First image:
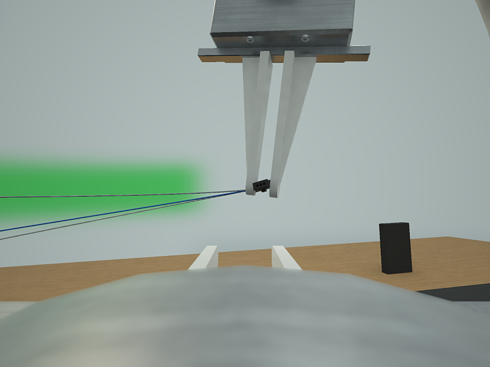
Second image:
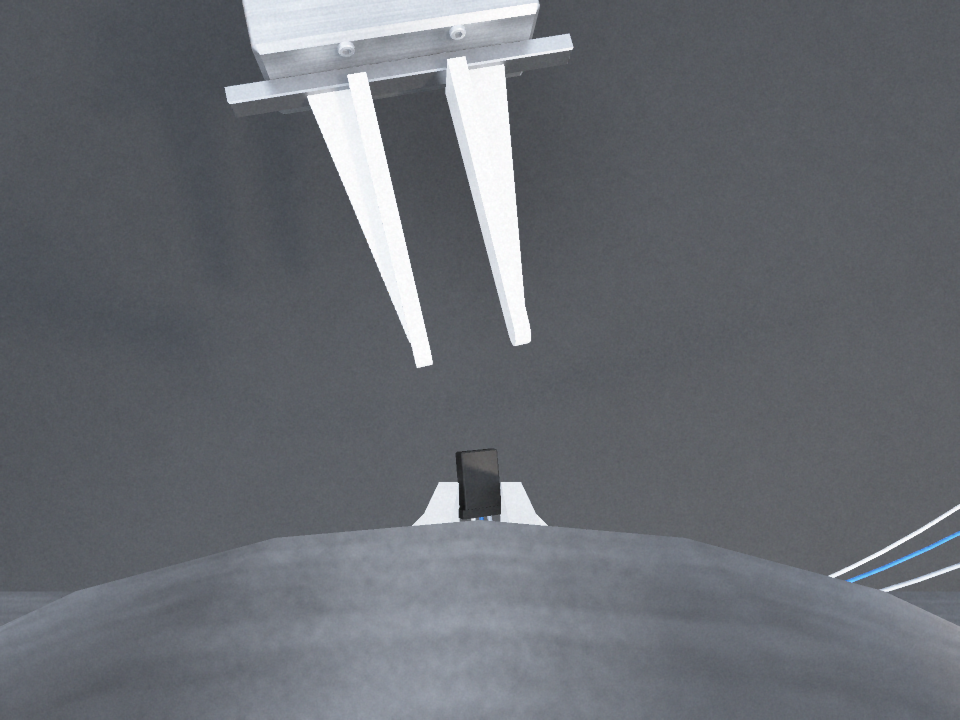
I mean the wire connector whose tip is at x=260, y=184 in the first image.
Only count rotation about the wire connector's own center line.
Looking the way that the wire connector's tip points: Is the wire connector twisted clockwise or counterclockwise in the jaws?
clockwise

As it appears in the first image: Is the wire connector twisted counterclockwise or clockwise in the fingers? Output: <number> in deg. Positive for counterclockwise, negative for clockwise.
22

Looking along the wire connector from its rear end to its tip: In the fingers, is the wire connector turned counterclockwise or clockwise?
clockwise
